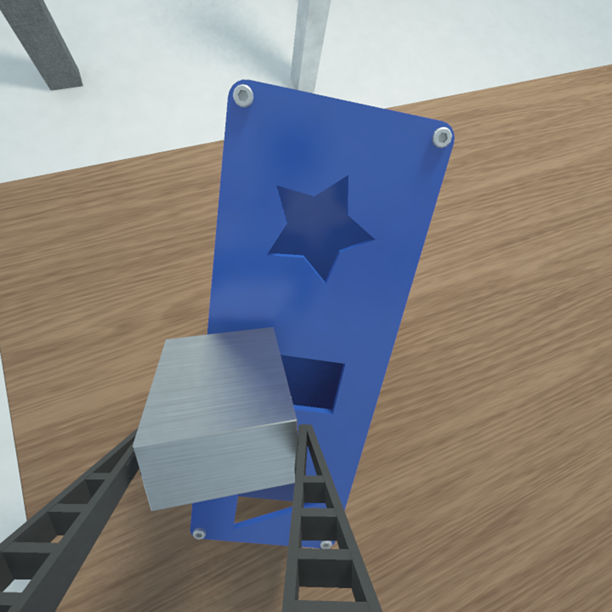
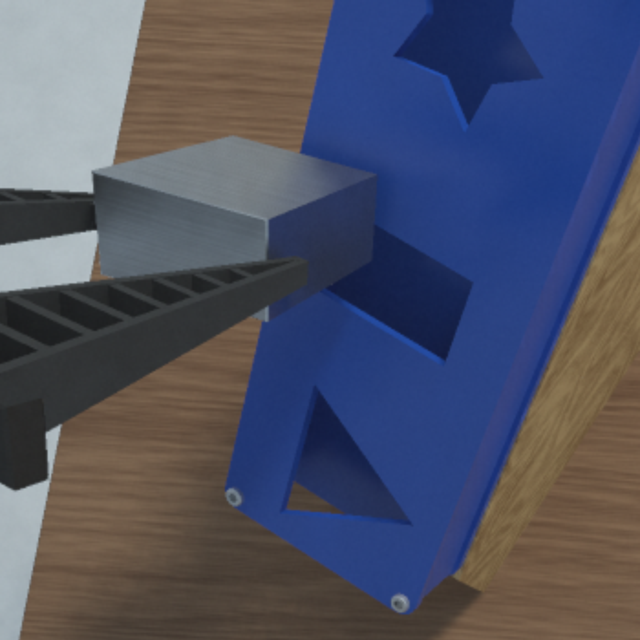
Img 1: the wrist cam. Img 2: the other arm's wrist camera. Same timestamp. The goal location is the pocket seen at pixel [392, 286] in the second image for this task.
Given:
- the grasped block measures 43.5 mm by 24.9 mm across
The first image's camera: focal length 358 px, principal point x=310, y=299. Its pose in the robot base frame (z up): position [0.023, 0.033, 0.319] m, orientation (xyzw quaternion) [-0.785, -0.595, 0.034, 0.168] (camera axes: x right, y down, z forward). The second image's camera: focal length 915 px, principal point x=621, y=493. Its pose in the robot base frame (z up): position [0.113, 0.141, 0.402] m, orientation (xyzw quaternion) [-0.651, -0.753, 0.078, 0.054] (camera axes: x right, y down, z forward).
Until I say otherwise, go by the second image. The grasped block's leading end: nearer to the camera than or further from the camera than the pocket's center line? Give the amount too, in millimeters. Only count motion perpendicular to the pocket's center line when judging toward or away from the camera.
Further, 14.9 mm
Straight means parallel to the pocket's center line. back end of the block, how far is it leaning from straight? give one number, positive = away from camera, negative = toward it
-7°
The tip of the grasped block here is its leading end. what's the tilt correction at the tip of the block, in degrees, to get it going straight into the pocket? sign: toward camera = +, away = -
+7°
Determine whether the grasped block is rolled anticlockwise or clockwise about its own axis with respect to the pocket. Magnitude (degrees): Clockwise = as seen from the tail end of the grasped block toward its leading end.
Anticlockwise, 12°
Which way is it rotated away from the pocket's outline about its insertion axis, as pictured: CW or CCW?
CCW
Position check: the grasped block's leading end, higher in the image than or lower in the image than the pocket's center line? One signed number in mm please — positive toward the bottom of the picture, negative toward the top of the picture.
-29.6
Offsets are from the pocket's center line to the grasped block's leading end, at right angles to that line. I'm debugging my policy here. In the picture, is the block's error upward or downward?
Upward
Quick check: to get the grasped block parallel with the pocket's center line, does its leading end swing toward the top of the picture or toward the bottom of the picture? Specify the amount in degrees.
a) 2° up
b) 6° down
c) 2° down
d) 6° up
b
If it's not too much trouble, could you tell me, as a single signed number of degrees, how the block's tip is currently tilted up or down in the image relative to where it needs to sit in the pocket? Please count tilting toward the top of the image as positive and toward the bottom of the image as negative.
+6°
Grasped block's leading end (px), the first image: x=224, y=358
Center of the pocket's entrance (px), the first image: x=289, y=383
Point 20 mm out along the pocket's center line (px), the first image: x=289, y=411
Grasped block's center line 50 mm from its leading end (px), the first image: x=223, y=445
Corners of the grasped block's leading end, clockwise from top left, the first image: x=166, y=338, x=273, y=326, x=276, y=375, x=176, y=389
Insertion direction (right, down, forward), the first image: [-0.04, -0.36, 0.93]
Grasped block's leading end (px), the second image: x=304, y=198
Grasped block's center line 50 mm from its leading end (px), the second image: x=200, y=240
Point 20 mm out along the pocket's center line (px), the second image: x=351, y=300
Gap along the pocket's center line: 7.1 mm
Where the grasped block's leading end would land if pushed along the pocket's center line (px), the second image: x=319, y=196
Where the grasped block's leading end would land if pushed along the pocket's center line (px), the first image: x=227, y=349
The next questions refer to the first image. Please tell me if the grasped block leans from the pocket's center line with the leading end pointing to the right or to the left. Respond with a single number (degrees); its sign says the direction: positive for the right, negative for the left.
-10
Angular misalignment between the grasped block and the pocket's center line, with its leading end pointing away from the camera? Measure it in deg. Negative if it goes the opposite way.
0
